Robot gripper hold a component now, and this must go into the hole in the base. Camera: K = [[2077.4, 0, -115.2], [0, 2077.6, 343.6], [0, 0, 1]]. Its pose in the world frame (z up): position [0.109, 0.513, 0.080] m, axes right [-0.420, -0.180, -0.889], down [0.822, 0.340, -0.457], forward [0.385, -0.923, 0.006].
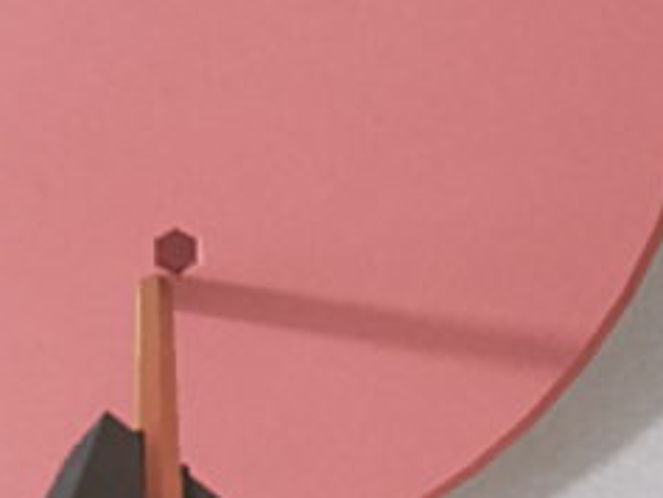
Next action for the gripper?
Swing the component's rear end 6 degrees toward the top of the picture, pivoting on its tip. Twist it 11 degrees anticlockwise, as seen from its rear end. Move the component 2.0 mm to the right and 3.4 mm toward the top of the picture. Then push it straight in.
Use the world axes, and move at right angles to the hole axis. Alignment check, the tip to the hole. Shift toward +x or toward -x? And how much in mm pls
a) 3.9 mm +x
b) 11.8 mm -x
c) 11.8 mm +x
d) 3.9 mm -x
d
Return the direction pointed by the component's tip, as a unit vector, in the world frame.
[0.08, -1.00, 0.03]
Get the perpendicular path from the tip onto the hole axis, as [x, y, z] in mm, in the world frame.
[-3.9, -0.7, -0.3]
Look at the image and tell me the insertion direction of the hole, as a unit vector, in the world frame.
[0.19, -0.98, 0.00]
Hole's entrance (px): [178, 252]
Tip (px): [154, 289]
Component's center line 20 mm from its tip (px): [155, 354]
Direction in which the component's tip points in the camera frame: [0.12, -0.29, 0.95]
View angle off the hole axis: 8 degrees
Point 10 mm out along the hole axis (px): [182, 268]
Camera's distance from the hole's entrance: 19.0 cm
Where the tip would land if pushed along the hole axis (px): [154, 289]
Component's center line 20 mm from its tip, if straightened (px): [161, 328]
